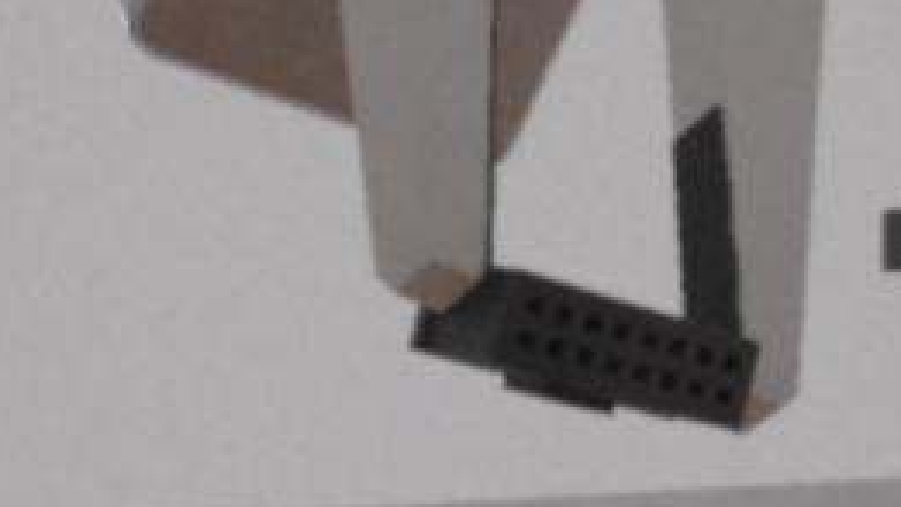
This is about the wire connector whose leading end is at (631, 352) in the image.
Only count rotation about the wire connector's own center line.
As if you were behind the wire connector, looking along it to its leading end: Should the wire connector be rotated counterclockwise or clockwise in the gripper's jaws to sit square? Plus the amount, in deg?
6° counterclockwise
